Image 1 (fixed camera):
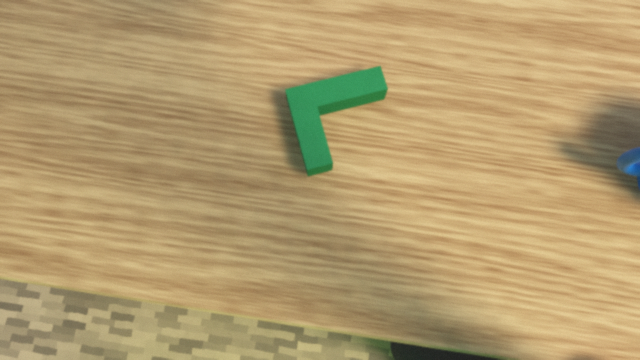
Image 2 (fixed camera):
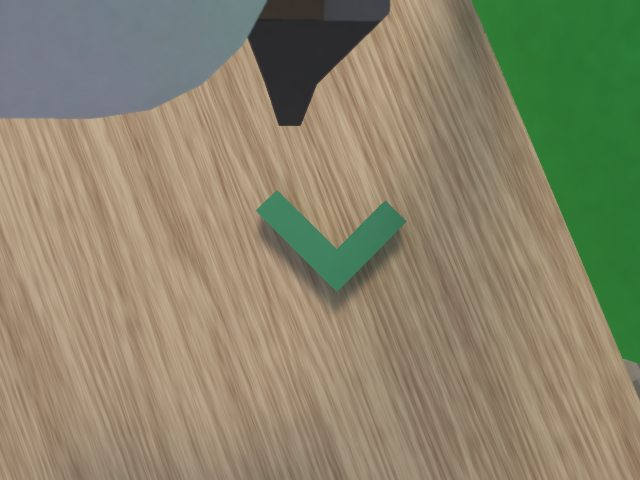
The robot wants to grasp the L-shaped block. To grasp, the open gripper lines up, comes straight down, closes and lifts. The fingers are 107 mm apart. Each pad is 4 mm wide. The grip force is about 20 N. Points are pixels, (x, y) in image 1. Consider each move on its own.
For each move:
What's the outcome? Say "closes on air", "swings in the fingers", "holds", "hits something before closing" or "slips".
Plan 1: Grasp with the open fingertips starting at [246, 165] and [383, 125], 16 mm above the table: holds
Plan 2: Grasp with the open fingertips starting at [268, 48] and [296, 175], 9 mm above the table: closes on air
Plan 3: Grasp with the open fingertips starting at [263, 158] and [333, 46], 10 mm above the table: slips
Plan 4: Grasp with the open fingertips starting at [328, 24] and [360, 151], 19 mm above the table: holds
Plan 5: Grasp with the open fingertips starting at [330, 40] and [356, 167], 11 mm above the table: holds
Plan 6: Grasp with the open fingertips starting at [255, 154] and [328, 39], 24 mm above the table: closes on air
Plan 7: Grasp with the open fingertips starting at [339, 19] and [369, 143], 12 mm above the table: holds
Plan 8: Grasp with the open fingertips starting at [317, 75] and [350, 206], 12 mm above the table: holds
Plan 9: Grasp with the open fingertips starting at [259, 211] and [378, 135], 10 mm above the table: slips
